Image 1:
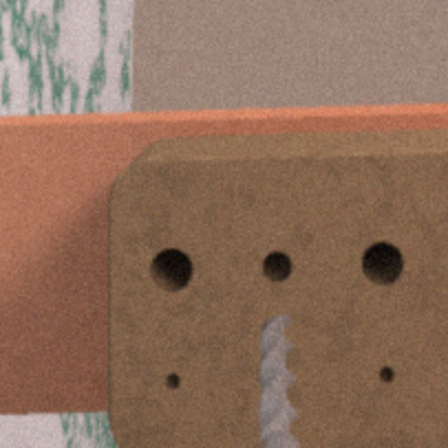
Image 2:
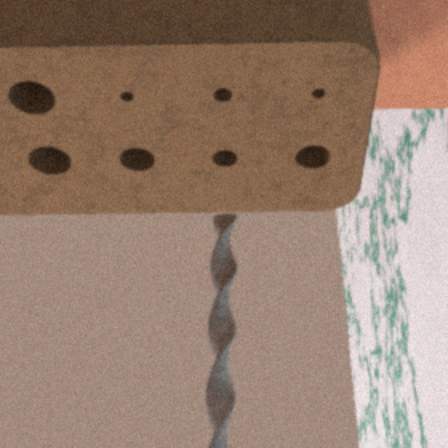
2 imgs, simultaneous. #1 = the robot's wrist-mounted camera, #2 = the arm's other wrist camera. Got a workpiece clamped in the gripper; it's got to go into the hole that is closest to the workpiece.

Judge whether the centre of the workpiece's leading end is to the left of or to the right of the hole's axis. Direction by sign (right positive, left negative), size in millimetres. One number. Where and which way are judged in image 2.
0
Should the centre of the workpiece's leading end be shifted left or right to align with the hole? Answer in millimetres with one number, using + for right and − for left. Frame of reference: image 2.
0
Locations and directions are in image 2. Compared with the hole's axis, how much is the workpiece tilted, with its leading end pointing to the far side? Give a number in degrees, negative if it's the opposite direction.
1.7
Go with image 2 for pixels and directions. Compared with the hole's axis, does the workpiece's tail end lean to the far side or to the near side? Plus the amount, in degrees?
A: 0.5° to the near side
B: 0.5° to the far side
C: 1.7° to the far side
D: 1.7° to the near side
D
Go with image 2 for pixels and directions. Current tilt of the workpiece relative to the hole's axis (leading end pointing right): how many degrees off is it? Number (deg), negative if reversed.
1.0
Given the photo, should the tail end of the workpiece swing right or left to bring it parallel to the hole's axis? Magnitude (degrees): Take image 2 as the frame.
right, 1.0°
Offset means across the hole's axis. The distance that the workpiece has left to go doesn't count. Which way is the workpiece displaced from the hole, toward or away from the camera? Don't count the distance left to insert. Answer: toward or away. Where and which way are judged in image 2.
toward
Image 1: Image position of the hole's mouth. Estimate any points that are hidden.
[277, 266]
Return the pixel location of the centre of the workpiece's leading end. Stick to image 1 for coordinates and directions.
[276, 323]
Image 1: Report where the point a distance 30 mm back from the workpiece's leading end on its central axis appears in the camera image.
[278, 426]
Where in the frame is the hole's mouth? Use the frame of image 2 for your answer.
[225, 158]
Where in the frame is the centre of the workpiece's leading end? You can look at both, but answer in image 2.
[224, 217]
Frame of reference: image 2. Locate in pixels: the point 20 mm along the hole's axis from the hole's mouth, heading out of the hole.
[224, 265]
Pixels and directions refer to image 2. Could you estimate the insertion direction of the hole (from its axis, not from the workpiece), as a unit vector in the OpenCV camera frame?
[0.00, -0.74, 0.67]
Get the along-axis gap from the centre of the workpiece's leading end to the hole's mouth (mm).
14 mm
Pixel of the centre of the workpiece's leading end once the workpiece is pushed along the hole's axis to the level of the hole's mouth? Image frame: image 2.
[224, 144]
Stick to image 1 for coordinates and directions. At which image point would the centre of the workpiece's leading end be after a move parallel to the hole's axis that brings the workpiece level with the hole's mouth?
[277, 293]
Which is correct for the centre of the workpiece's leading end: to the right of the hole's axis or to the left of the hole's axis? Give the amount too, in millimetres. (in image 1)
0 mm
